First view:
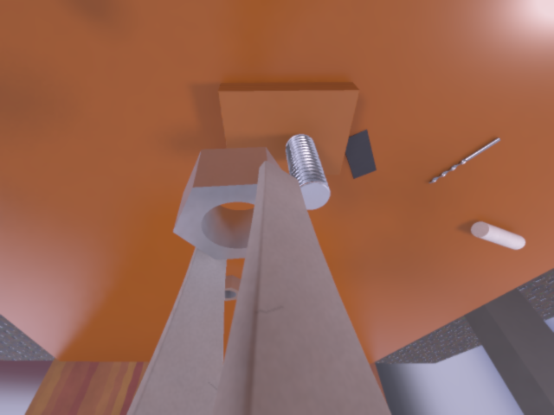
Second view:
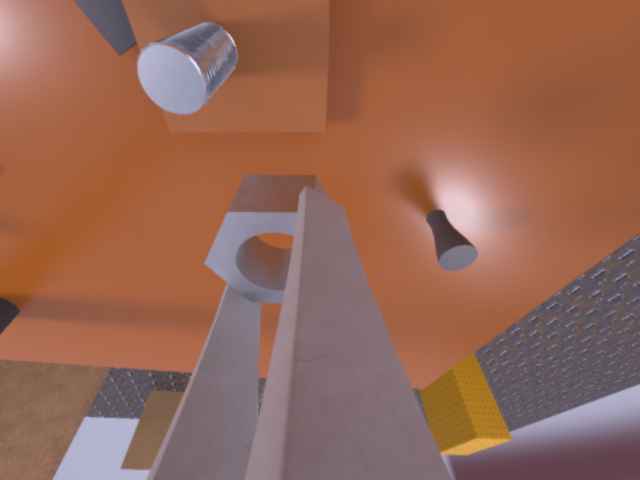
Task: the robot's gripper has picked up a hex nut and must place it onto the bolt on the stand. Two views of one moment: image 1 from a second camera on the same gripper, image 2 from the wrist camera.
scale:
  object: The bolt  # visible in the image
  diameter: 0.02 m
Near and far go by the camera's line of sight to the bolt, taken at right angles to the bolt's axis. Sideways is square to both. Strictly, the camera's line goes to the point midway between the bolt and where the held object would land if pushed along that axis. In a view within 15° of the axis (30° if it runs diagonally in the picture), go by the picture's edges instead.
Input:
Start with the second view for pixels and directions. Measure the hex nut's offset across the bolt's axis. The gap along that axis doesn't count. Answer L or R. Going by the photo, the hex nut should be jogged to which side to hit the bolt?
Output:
L
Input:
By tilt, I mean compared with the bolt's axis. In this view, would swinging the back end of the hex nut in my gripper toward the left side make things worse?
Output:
Yes
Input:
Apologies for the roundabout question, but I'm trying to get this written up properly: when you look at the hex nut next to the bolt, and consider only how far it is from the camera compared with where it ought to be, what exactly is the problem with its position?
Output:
It's too far from the camera
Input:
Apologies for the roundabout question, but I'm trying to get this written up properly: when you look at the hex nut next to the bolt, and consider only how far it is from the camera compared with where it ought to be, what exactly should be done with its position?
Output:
Move it closer to the camera
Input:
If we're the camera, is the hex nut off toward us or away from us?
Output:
away from us
